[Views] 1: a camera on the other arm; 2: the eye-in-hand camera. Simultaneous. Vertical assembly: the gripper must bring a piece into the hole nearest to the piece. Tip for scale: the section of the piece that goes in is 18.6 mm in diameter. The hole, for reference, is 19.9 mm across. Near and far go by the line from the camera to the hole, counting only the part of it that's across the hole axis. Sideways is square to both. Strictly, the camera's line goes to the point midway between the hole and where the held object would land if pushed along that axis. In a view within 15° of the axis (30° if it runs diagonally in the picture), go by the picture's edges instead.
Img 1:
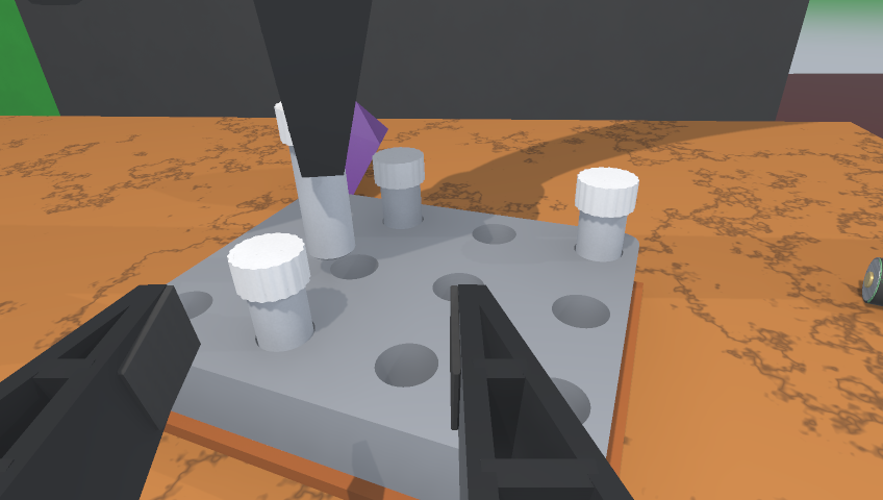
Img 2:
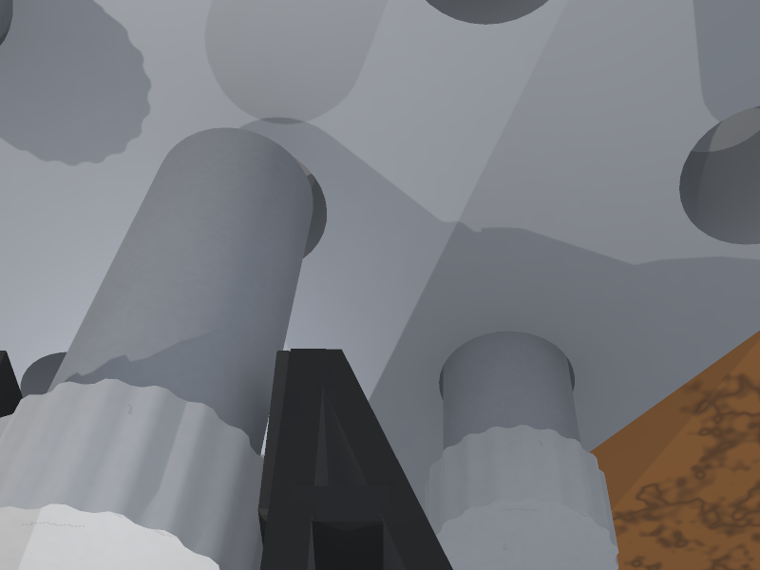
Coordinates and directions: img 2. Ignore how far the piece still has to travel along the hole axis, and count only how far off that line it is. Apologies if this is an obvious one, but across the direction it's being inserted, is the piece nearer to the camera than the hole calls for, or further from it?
nearer

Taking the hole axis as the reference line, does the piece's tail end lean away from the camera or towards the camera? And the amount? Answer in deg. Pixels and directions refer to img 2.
0 degrees

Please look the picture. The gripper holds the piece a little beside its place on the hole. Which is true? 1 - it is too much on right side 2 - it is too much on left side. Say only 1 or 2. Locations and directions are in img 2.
2

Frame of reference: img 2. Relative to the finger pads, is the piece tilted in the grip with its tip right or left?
Right
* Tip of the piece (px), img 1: [332, 249]
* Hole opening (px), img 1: [354, 266]
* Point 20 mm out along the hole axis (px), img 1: [348, 222]
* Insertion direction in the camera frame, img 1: [0.03, 0.87, 0.49]
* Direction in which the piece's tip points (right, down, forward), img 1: [0.03, 0.87, 0.49]
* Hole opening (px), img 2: [251, 209]
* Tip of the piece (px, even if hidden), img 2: [236, 194]
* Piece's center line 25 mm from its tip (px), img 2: [191, 324]
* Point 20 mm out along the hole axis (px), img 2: [223, 300]
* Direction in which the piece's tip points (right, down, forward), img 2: [0.06, -0.58, 0.81]
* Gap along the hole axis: 9.4 mm
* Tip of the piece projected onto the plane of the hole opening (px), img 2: [249, 157]
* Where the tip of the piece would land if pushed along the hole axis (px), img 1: [335, 269]
